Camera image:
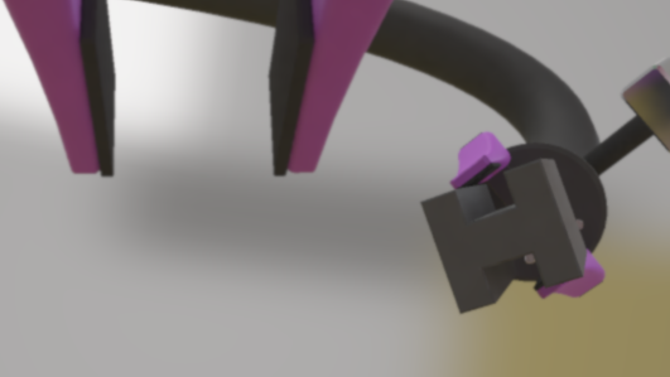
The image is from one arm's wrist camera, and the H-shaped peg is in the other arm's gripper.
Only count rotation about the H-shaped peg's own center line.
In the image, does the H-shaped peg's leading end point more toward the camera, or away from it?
toward
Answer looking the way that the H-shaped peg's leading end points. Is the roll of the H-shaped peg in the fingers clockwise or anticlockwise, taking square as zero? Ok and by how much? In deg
anticlockwise, 18°
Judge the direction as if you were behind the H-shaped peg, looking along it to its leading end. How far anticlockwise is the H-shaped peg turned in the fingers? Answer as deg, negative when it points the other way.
+18
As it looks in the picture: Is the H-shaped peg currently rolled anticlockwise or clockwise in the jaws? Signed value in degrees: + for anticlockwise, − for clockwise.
-18
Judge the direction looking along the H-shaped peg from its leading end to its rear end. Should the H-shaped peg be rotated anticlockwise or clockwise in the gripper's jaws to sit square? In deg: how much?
anticlockwise, 18°
